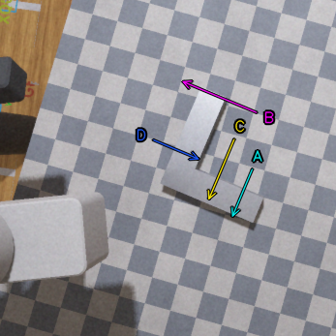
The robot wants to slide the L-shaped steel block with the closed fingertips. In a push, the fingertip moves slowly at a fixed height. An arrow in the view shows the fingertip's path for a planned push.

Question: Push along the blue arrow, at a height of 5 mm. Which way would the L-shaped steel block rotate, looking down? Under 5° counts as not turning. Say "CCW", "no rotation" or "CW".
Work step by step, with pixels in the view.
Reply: The push goes from [153, 139] to [198, 158].
In the view, it goes mostly right.
The center of mass is at [206, 163].
The push's line passes through the center of mass.
Pushing right, through the center of mass, slides it with almost no turn.
Answer: no rotation
